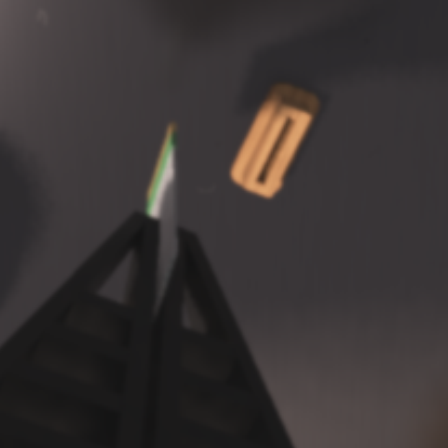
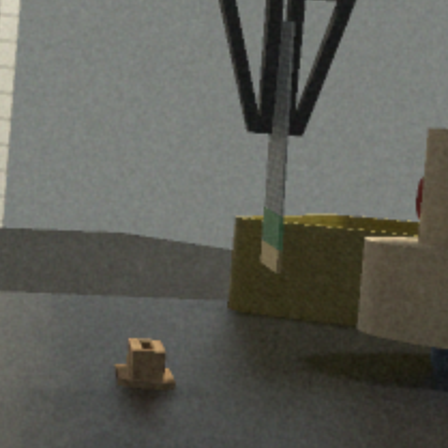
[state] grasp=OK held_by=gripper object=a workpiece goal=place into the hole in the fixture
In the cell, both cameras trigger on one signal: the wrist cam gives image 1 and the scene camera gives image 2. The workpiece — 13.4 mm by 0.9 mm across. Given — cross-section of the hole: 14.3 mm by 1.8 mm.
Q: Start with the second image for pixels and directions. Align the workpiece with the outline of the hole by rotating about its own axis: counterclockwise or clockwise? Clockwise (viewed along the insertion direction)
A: clockwise
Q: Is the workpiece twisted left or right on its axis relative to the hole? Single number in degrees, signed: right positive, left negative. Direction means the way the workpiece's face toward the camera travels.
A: 6
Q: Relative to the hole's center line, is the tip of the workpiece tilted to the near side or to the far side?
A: far side
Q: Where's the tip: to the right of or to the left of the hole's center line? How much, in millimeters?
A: right, 20.6 mm
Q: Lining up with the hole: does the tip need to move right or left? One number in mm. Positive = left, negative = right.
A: 20.6
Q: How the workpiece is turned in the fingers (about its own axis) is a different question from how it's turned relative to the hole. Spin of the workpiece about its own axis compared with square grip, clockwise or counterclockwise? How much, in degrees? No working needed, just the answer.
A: counterclockwise, 6°
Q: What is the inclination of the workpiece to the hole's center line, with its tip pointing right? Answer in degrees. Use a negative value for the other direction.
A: 1
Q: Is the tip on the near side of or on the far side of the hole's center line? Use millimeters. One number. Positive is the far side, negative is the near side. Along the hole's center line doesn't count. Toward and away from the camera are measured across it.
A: 4.1
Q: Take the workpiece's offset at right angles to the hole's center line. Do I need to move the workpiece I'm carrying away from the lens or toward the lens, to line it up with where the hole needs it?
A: I need to move it toward the lens.
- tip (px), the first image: x=162, y=158
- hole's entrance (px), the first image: x=276, y=151
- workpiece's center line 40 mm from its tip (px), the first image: x=159, y=285
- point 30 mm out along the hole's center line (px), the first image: x=285, y=238
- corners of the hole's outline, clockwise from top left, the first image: x=288, y=117, x=297, y=121, x=265, y=185, x=256, y=181
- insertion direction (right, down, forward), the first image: [0.00, -0.29, 0.96]
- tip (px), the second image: x=270, y=267
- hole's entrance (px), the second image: x=146, y=345
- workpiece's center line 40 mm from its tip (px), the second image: x=283, y=40
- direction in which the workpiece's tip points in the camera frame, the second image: [-0.04, 0.99, 0.11]
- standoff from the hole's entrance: 15.2 mm
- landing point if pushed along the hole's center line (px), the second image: x=263, y=353
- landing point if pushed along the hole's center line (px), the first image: x=167, y=120
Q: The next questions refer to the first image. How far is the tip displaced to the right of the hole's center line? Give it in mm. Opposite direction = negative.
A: -20.1
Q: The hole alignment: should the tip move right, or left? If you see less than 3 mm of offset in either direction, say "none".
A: right
